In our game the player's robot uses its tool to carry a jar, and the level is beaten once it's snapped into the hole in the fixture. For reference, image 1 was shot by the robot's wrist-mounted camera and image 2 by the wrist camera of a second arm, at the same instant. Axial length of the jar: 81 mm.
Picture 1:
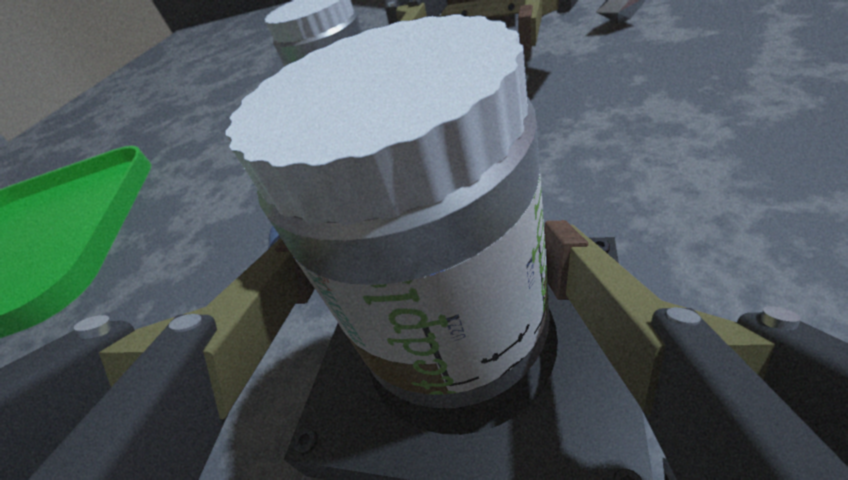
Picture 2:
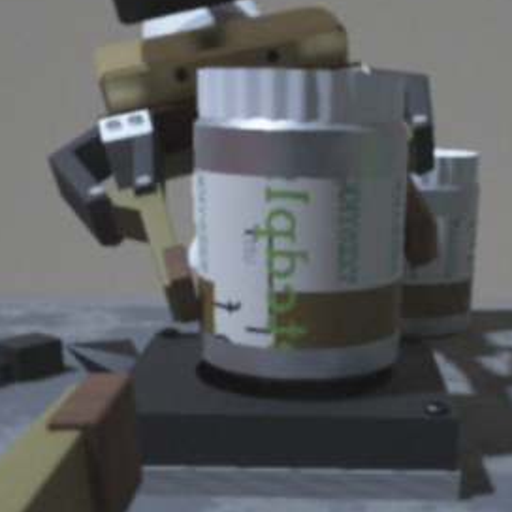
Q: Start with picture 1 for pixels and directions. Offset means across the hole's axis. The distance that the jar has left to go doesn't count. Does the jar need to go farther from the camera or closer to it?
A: Closer to the camera, by 3.7 mm.
